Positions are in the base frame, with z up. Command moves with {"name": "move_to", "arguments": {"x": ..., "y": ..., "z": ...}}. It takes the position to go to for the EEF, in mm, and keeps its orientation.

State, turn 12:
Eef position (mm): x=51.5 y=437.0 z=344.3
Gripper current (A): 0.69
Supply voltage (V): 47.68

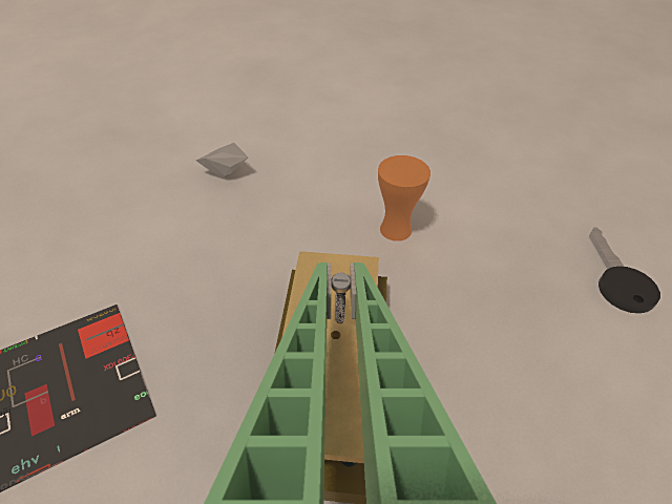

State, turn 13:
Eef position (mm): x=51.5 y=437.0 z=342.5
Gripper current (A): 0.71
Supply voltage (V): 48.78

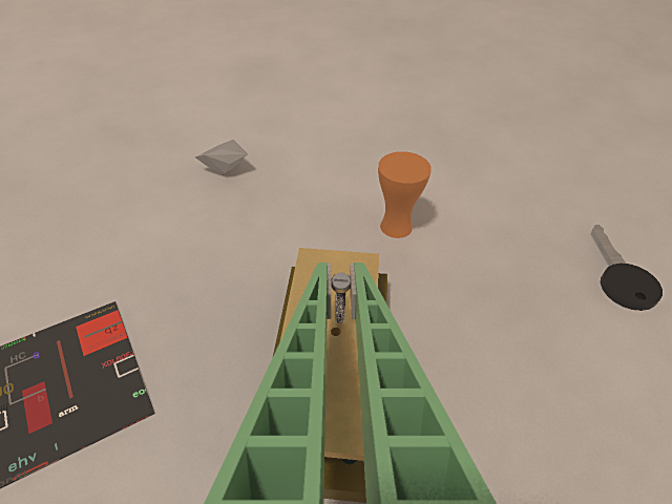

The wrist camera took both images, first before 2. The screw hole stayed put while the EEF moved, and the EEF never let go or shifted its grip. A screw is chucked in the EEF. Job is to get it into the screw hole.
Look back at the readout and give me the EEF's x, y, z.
x=51.5 y=437.0 z=342.5
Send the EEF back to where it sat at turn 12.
{"name": "move_to", "arguments": {"x": 51.5, "y": 437.0, "z": 344.3}}
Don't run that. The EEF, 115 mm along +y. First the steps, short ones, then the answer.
Now at x=51.5 y=437.0 z=342.5
Move by x=0.0 y=115.0 z=0.0
x: 51.5 + 0.0 = 51.5
y: 437.0 + 115.0 = 552.0
z: 342.5 + 0.0 = 342.5
Final answer: {"name": "move_to", "arguments": {"x": 51.5, "y": 552.0, "z": 342.5}}
